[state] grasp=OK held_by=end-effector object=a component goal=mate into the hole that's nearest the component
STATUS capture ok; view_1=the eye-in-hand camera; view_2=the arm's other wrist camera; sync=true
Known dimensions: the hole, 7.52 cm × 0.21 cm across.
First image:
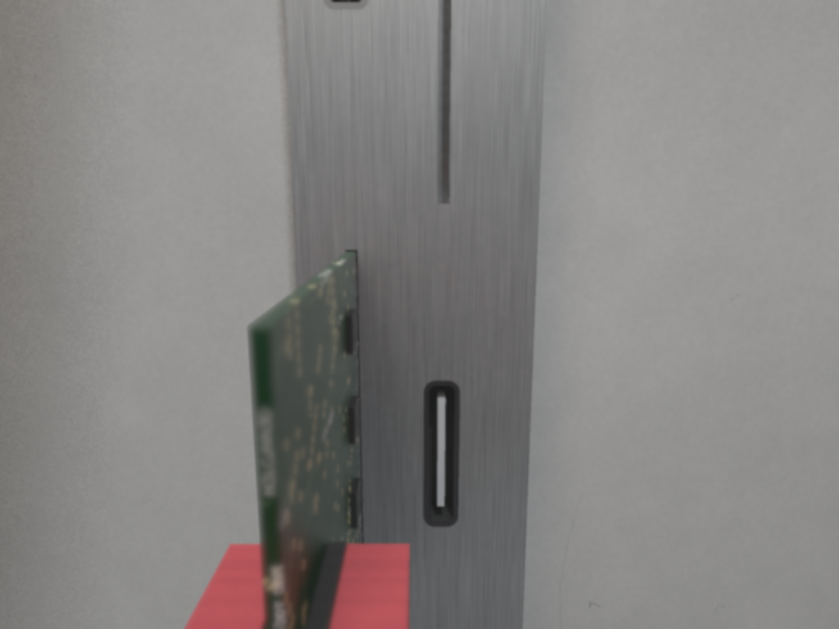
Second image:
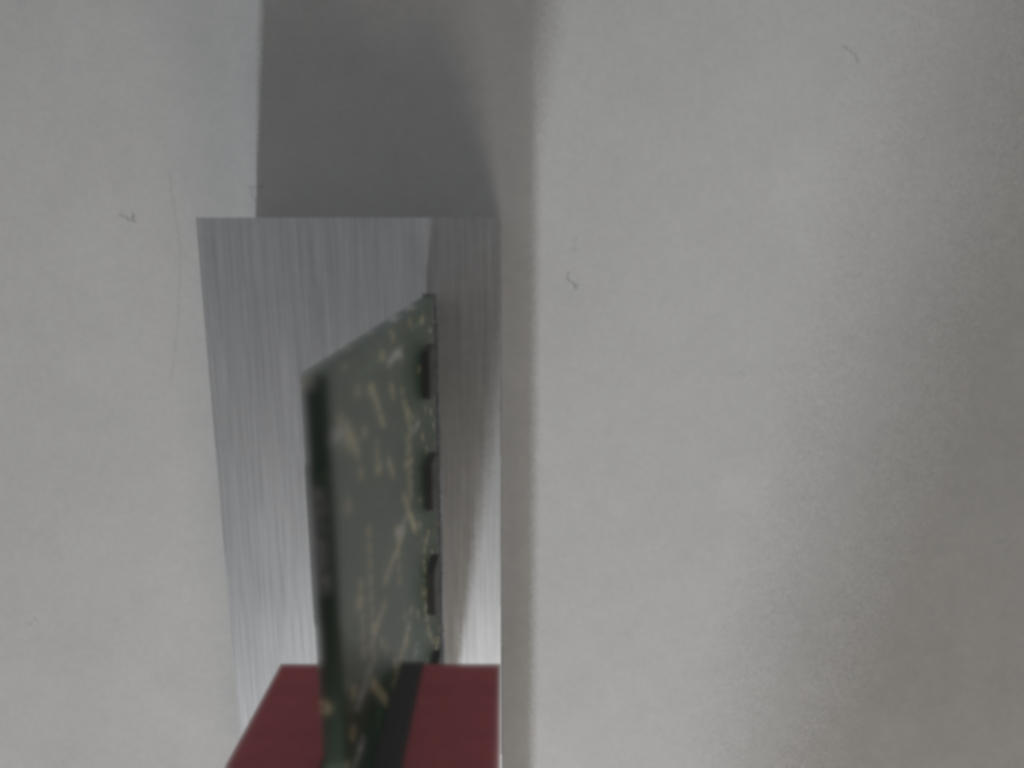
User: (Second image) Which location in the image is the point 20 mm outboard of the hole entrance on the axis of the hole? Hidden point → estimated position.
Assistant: (419, 615)
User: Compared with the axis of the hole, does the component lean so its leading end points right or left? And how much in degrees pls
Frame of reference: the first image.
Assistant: left, 0.1°
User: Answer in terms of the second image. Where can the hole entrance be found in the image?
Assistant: (435, 546)
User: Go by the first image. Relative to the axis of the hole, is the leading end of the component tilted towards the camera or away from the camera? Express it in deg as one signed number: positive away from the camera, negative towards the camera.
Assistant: -0.1
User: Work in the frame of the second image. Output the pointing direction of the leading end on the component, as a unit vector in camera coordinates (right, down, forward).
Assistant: [0.00, -0.20, 0.98]
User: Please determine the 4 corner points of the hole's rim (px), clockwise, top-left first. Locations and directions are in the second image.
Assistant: (422, 301), (437, 301), (447, 760), (434, 760)
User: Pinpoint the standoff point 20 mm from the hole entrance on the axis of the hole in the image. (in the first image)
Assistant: (341, 512)
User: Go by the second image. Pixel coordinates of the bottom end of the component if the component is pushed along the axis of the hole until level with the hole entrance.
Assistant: (435, 546)
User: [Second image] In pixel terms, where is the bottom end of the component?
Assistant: (433, 552)
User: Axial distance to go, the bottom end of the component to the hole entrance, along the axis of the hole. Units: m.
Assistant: 0.0018 m
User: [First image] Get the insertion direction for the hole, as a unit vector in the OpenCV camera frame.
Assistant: [0.00, -0.19, 0.98]
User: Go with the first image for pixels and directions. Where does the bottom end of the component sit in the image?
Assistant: (355, 459)
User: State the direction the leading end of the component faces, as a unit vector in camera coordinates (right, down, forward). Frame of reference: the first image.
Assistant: [0.00, -0.20, 0.98]
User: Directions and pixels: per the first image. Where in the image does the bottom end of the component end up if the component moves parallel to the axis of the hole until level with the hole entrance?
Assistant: (356, 455)
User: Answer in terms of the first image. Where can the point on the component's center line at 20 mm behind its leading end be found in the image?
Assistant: (341, 519)
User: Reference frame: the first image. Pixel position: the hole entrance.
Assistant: (356, 455)
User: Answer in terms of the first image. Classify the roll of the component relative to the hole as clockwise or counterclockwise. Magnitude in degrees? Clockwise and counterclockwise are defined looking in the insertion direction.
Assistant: 0.0°
